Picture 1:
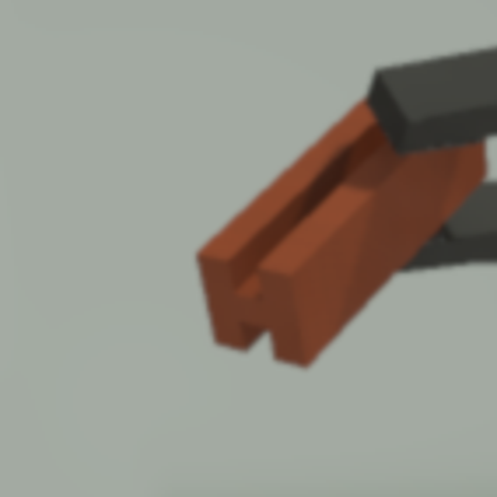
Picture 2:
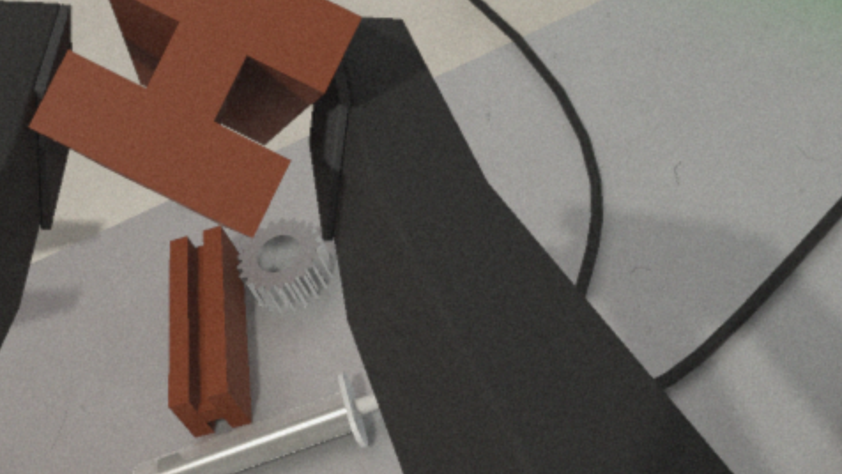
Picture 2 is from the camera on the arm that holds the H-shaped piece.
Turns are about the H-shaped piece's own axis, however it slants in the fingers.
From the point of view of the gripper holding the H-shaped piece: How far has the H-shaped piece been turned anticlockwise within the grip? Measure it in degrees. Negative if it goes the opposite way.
-24
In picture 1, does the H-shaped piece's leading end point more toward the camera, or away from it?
toward
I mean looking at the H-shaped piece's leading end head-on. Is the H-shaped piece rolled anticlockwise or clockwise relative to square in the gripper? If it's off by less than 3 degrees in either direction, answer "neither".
anticlockwise
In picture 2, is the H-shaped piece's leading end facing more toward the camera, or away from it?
away
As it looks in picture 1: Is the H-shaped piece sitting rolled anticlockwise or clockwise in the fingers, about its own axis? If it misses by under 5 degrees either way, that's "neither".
anticlockwise
